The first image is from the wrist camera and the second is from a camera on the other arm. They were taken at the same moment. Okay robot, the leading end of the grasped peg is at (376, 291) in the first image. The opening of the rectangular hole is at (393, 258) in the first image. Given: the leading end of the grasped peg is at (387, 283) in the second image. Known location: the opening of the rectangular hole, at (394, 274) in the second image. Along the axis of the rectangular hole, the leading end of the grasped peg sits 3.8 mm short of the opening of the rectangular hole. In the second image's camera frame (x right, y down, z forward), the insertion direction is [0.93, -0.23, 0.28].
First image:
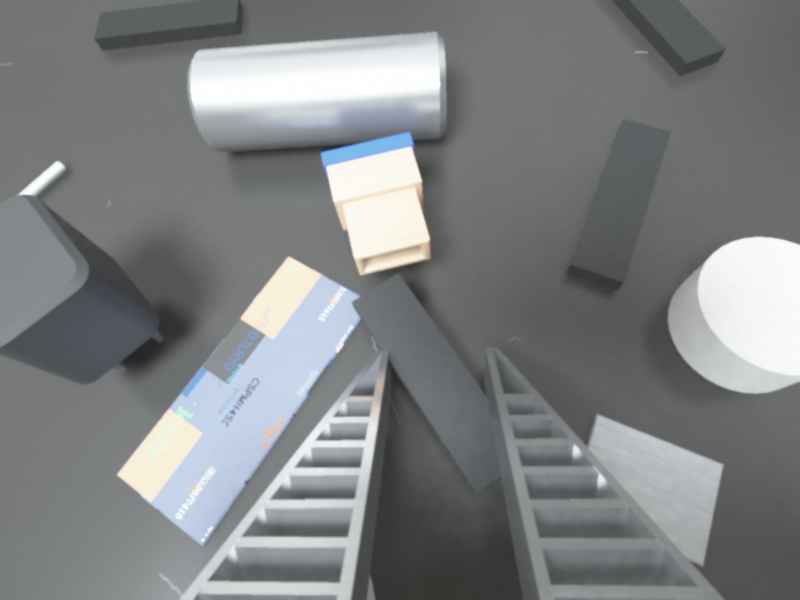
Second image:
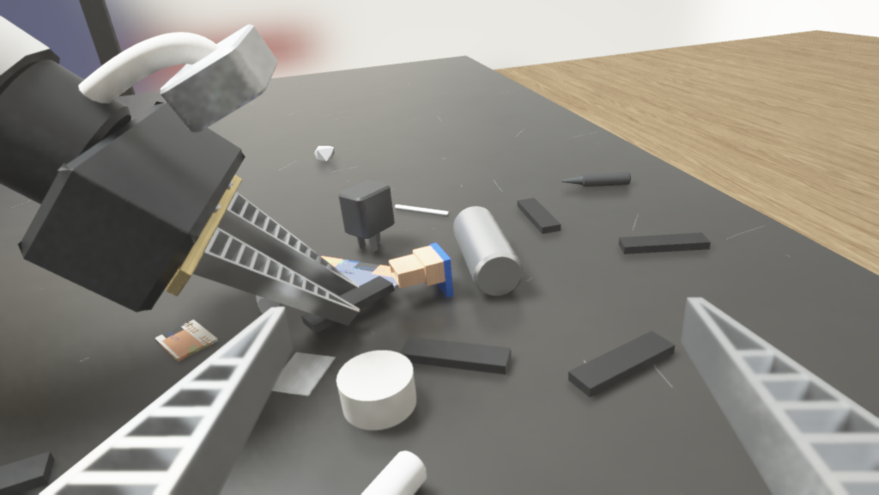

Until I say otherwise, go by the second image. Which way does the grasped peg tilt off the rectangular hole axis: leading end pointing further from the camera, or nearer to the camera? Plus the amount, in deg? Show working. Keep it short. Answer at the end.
If it were straight, the grasped peg would be seen about 80° from end-on
It's seen about 64° from end-on
Its back end leans 80 - 64 = 16° nearer to the camera, so its leading end points further from the camera
So: 16° further

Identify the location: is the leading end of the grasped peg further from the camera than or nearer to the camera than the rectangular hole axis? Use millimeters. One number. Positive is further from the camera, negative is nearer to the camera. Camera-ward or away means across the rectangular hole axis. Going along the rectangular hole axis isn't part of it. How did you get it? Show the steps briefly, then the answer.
The second image: leading end at (387, 283), rectangular hole at (394, 274)
The first image: leading end at (376, 291), rectangular hole at (393, 258)
Let g be the gap along the axis, d the offset away from the second image's camera, and s the offset downward in the second image
s ≈ 4.2 mm
In the second image it looks 5.7 mm out along the axis: 0.98 g + 0.19 d = 5.7
In the first image it looks -7.0 mm across the axis (right is positive): -0.88 d + 0.47 s = -7.0
Solving: g = 3.8 mm, d = 10.2 mm
So: 10.2

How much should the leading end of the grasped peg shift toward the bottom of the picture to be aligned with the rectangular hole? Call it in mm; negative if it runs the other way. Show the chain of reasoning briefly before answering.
Leading end at (387, 283), rectangular hole at (394, 274)
Gap along the axis ≈ 3.8 mm
Pushed straight in, it lands at (392, 281)
Its miss has a component of 6.7 px toward the bottom of the picture
Scale that way ≈ 1.6 px/mm
Offset = 6.7 / 1.6 = 4.2 mm
So: -4.2

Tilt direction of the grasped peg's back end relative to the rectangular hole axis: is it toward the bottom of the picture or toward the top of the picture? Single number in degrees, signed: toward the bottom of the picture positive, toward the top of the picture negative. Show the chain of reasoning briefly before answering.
Leading end at (387, 283)
50 mm back along its center line: (318, 319)
If it were straight, that would be at (308, 303)
The difference has a component of 17.4 px toward the bottom of the picture
At about 1.68 px/mm, that's 17.4 / 1.68 = 10.4 mm
Its back end leans asin(10.4 / 50) = 12° that way, so its leading end points toward the top of the picture
So: 12
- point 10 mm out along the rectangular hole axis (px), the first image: (402, 292)
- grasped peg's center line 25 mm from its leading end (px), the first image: (426, 365)
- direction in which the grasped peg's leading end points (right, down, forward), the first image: [-0.54, -0.77, 0.34]
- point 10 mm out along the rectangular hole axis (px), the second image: (378, 278)
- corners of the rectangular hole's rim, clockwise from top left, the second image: (390, 265), (397, 275), (398, 283), (391, 272)
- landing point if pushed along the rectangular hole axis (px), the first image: (373, 279)
